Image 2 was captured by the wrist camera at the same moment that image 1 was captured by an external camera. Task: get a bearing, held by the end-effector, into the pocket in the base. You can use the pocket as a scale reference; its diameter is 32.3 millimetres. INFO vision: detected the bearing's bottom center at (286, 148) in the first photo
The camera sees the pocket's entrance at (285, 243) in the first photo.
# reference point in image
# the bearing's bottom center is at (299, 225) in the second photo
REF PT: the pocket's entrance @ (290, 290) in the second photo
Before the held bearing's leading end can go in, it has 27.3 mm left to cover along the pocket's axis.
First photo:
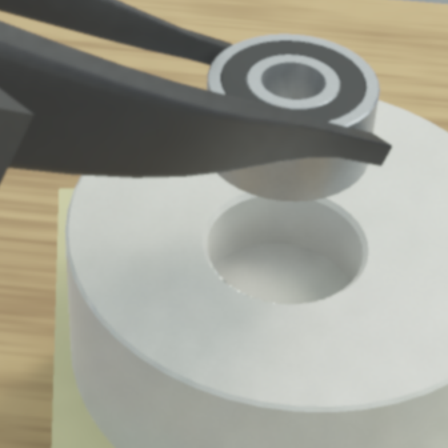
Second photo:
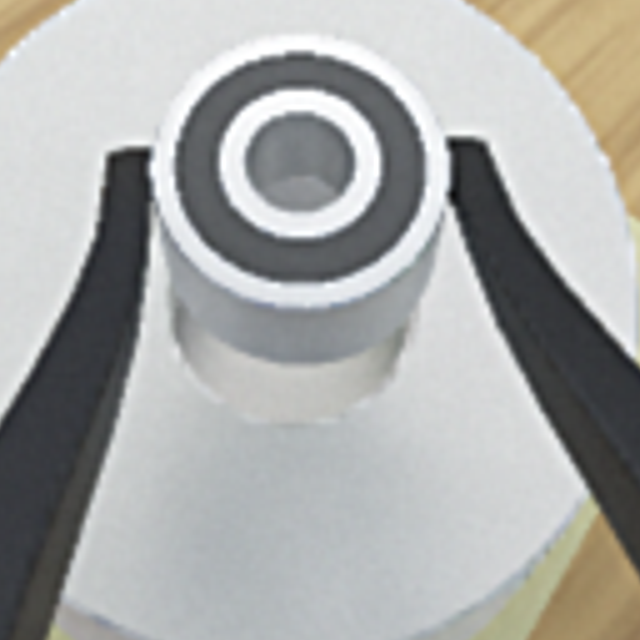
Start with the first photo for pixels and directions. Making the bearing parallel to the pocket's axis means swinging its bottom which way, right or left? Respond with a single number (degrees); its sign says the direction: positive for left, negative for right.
0
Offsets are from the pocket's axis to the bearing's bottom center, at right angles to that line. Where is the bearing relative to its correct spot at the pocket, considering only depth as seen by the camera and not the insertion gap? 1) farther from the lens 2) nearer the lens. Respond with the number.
2
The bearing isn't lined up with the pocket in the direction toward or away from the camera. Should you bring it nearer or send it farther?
Farther
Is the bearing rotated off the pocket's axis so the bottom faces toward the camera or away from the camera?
Toward
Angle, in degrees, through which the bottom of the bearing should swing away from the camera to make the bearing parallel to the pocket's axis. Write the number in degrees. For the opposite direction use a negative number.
2
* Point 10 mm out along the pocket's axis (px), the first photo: (289, 207)
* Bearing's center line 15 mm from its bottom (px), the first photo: (293, 83)
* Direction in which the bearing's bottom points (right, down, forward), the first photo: [-0.04, 0.76, 0.65]
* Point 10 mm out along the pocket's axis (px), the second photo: (292, 260)
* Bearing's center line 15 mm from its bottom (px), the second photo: (300, 163)
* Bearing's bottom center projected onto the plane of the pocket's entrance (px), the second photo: (292, 312)
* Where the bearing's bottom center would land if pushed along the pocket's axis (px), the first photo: (276, 250)
